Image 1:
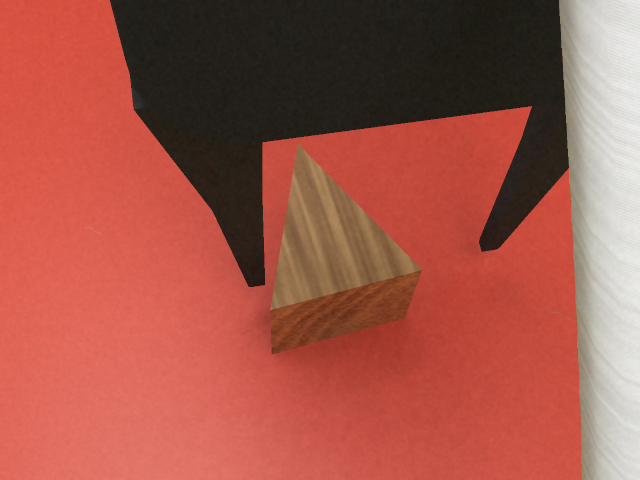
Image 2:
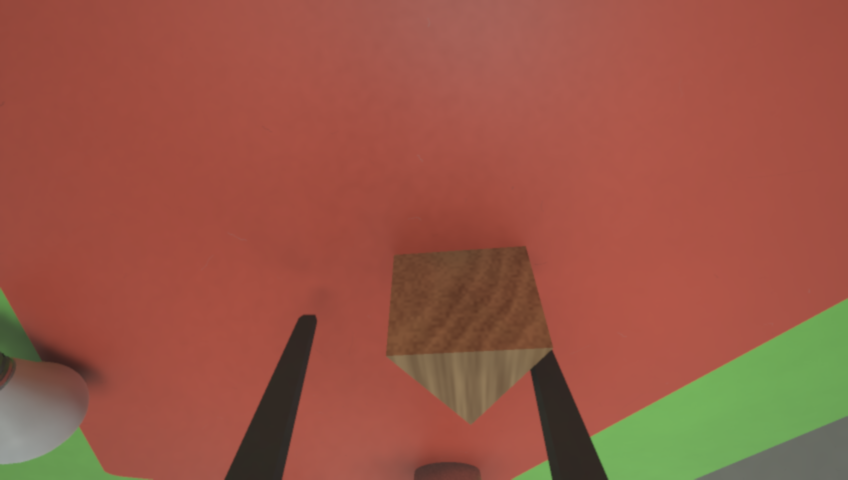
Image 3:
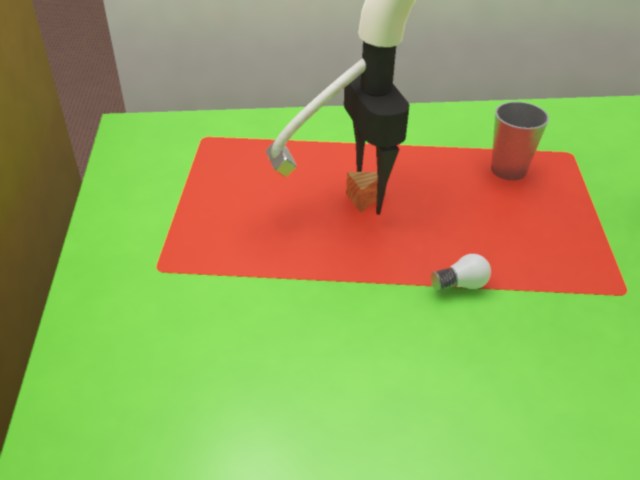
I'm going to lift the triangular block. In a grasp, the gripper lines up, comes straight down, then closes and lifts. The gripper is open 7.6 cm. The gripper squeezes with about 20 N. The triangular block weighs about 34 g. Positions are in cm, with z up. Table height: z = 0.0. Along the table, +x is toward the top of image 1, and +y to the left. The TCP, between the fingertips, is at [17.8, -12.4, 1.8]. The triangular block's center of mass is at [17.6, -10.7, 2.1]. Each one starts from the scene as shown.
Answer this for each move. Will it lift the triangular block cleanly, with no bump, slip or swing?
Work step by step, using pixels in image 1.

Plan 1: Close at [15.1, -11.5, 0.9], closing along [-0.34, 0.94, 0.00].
Open fingertips: [240, 382] and [449, 311]
Their height above the table: 0.9 cm
Way in: clear.
Between the pads: nothing. They close 0.3 cm to the side of it.
Answer: No.

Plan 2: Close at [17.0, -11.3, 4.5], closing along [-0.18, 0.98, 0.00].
Open fingertips: [228, 268] and [467, 232]
Their height above the table: 4.5 cm
Way in: clear.
Between the pads: nothing. They close 0.3 cm short of it.
Answer: No.

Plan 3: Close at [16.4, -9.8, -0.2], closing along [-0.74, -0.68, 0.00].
Open fingertips: [229, 250] and [372, 400]
Their height above the table: -0.2 cm
Way in: a finger hits the table at [377, 395].
Answer: No.
